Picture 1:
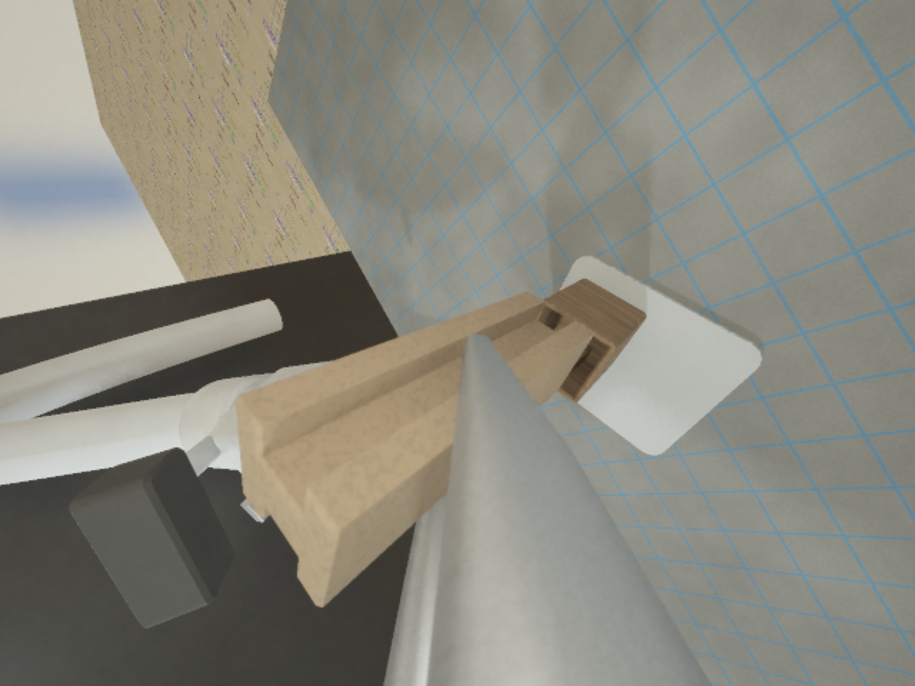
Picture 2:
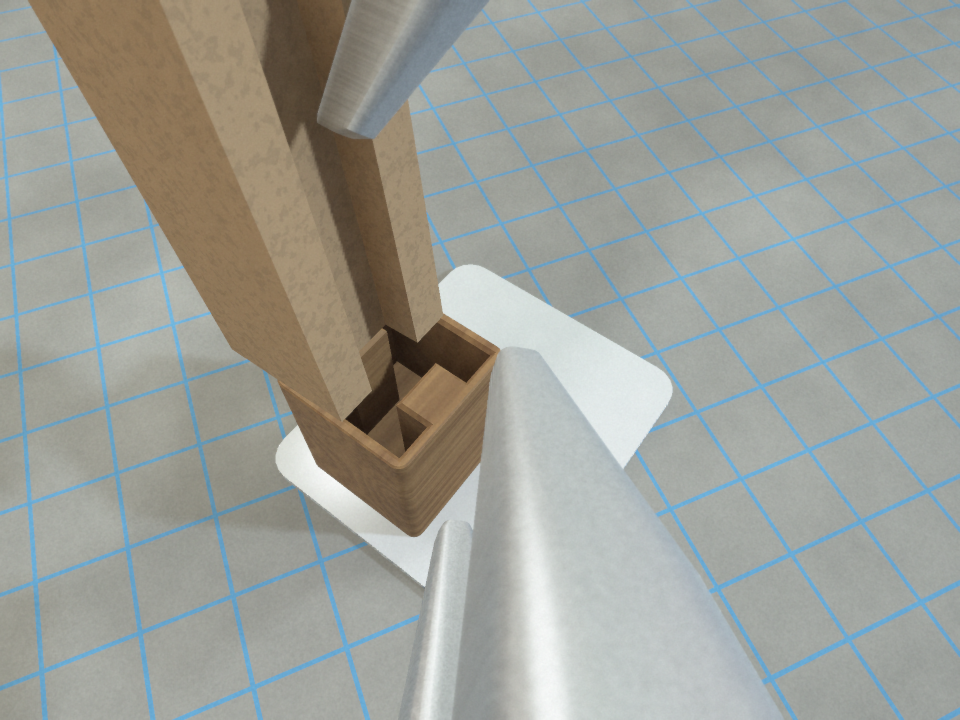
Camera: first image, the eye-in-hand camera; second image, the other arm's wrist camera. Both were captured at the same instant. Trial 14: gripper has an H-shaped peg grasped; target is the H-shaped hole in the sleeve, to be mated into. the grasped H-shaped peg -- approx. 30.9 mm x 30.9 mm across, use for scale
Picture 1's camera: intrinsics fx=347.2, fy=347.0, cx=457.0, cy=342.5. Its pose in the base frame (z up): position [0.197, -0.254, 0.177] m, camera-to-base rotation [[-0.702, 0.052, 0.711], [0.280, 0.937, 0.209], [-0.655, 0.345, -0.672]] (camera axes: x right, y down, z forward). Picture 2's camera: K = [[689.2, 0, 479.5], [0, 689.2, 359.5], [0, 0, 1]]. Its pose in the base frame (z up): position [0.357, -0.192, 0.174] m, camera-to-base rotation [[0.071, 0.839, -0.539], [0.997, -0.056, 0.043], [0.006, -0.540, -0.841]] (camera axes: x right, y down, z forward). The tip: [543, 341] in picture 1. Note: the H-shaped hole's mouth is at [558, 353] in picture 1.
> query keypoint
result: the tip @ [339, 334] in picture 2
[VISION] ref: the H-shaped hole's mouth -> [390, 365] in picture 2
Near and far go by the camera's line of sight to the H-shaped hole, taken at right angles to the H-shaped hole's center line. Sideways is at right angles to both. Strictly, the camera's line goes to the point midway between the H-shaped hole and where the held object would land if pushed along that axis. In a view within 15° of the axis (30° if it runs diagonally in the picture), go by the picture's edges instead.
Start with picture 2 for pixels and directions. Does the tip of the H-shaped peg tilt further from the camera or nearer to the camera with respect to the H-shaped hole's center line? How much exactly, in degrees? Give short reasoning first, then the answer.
If it were straight, the H-shaped peg would be seen about 36° from end-on
It's seen about 41° from end-on
Its tail end leans 41 - 36 = 5° further from the camera, so its tip points nearer to the camera
Final answer: 5 deg nearer
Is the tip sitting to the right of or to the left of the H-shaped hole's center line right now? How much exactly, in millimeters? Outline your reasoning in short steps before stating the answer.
Tip at [339, 334], H-shaped hole at [390, 365]
Gap along the axis ≈ 11.1 mm
Pushed straight in, it lands at [347, 363]
Its miss has a component of 41.8 px to the left
Scale that way ≈ 4.6 px/mm
Offset = 41.8 / 4.6 = 9.1 mm
Final answer: 9.1 mm left
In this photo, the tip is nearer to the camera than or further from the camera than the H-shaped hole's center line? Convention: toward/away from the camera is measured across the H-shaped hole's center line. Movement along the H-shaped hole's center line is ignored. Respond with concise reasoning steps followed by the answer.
Picture 2: tip at [339, 334], H-shaped hole at [390, 365]
Picture 1: tip at [543, 341], H-shaped hole at [558, 353]
Let g be the gap along the axis, d the offset away from picture 2's camera, and s the offset to the right in picture 2
s ≈ -9.1 mm
In picture 2 it looks 8.1 mm out along the axis: 0.54 g + 0.84 d + 0.05 s = 8.1
In picture 1 it looks 1.5 mm out along the axis: 0.57 g - 0.77 d + 0.28 s = 1.5
Solving: g = 11.2 mm, d = 3.0 mm
Final answer: Further
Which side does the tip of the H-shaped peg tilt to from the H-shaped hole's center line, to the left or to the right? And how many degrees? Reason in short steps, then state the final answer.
Tip at [339, 334]
50 mm back along its center line: [262, 126]
If it were straight, that would be at [282, 138]
The difference has a component of 17.0 px to the left
At about 6.96 px/mm, that's 17.0 / 6.96 = 2.4 mm
Its tail end leans asin(2.4 / 50) = 3° that way, so its tip points to the right
Final answer: 3 deg right
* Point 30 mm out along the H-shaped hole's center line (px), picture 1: [523, 381]
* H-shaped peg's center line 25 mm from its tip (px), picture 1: [513, 360]
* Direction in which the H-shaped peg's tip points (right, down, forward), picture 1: [0.62, -0.28, 0.73]
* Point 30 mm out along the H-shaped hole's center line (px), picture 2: [374, 277]
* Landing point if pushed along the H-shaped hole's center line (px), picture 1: [556, 332]
